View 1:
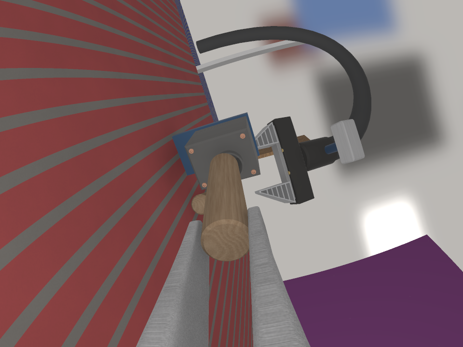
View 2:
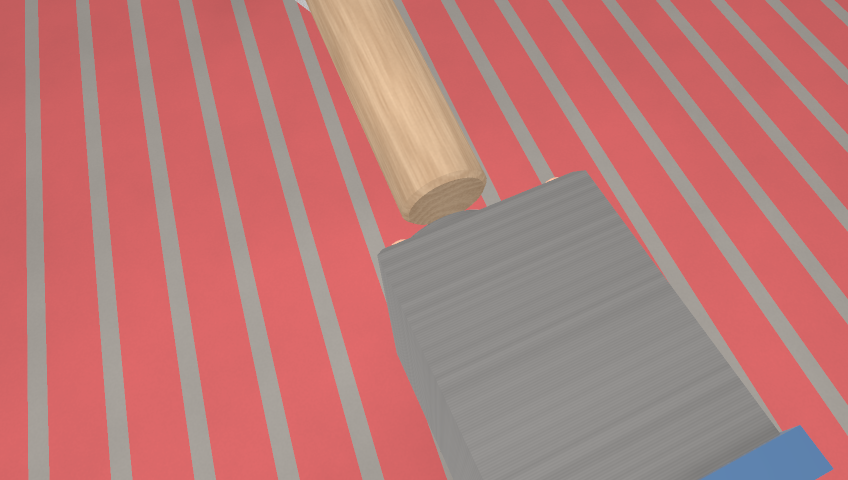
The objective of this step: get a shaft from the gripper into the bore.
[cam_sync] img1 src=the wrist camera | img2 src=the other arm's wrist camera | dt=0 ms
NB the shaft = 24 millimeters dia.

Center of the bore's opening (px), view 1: (228, 167)
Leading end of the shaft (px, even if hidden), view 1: (224, 166)
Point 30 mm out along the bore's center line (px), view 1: (226, 181)
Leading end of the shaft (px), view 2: (446, 202)
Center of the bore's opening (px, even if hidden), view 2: (444, 244)
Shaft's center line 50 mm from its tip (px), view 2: (377, 60)
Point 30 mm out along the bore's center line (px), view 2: (396, 155)
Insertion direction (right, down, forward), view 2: [0.42, 0.79, -0.45]
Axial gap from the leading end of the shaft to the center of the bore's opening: 12 mm
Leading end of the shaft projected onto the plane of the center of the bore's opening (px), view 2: (467, 238)
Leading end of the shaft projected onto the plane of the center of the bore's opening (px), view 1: (224, 161)
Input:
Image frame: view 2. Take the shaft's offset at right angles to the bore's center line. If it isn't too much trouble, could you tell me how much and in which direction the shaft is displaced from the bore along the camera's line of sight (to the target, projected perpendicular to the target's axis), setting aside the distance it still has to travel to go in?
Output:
3 mm away from the camera
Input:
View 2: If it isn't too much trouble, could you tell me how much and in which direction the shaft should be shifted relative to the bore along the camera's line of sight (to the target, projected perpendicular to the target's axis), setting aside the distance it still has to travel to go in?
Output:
3 mm toward the camera
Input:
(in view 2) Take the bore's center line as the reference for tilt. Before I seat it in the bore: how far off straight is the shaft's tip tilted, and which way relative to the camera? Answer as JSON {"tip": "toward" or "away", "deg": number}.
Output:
{"tip": "away", "deg": 5}
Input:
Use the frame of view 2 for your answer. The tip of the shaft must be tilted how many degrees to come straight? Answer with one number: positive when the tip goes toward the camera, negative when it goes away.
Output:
+5°
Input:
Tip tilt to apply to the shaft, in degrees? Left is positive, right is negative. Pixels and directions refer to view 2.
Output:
-3°
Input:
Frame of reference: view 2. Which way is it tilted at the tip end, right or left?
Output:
left
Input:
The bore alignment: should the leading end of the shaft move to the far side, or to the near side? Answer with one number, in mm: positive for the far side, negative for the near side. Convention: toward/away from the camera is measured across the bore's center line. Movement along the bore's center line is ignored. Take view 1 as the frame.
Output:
5
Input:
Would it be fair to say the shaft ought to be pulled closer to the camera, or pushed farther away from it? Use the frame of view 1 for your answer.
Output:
pushed
